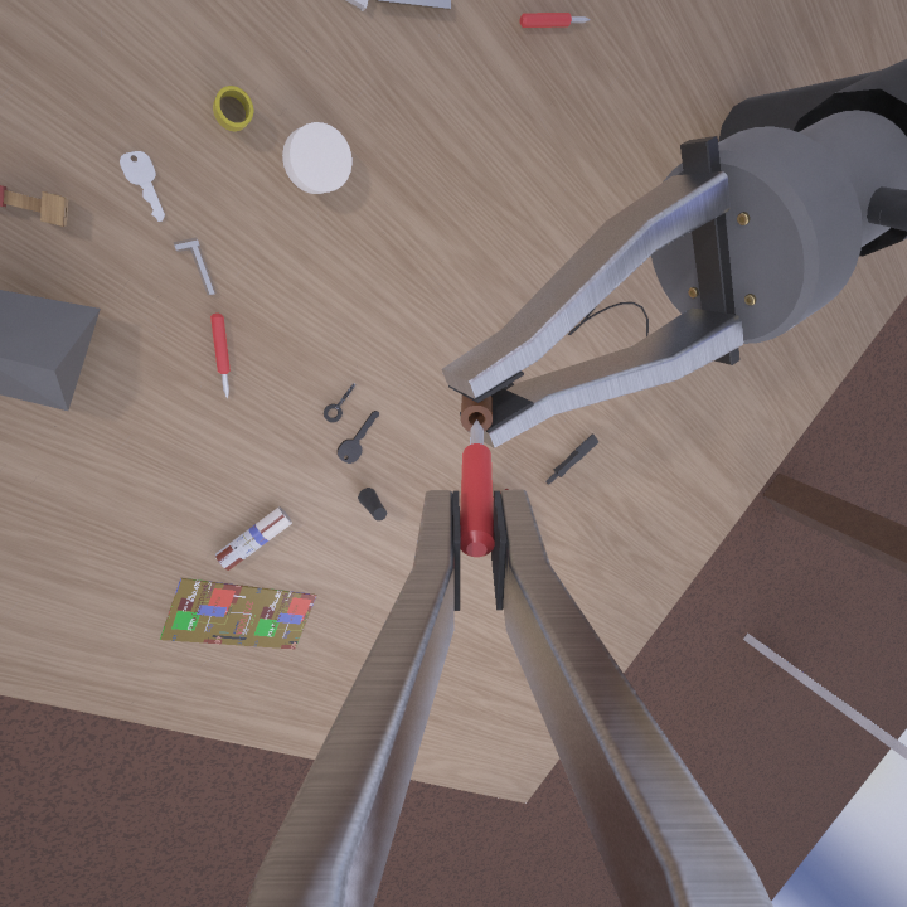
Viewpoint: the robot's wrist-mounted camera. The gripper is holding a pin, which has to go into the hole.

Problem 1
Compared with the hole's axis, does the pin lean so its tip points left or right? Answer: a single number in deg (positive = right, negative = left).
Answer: 0
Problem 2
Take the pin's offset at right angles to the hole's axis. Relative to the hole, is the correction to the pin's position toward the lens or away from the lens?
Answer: Away from the lens
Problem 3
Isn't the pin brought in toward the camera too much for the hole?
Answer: Yes
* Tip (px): (476, 421)
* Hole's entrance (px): (476, 419)
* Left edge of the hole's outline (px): (468, 419)
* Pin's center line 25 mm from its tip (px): (476, 461)
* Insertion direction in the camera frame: [0.04, -0.55, 0.84]
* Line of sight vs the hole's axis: 30°
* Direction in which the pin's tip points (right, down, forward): [0.04, -0.55, 0.84]
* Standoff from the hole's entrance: 6 mm
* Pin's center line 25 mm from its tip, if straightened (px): (476, 461)
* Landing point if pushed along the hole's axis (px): (476, 413)
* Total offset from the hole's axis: 3 mm
